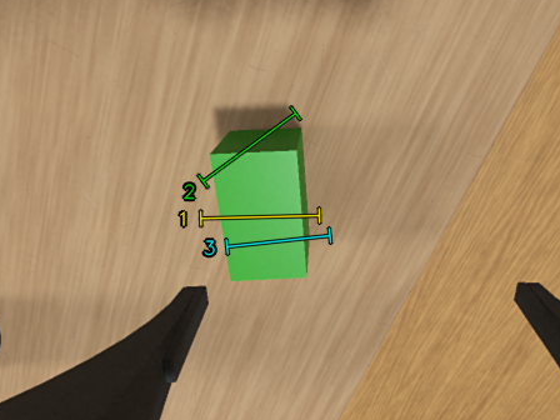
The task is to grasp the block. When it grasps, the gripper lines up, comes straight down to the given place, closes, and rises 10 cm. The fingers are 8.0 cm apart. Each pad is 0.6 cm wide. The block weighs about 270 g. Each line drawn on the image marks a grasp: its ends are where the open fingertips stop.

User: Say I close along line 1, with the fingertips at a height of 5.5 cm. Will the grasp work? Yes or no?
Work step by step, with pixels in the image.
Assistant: Open fingertips: [200, 218] and [319, 215]
Way in: clear.
The fingers overlap it by 0.4 cm from their tips.
Width at the pads: 5.4 cm
Once gripped, the pads press on it head-on.
Weight: about 270 g
Center of mass: [267, 202], 0.1 cm horizontally from the middle of where it's gripped
The pads can hold that.
Answer: Yes
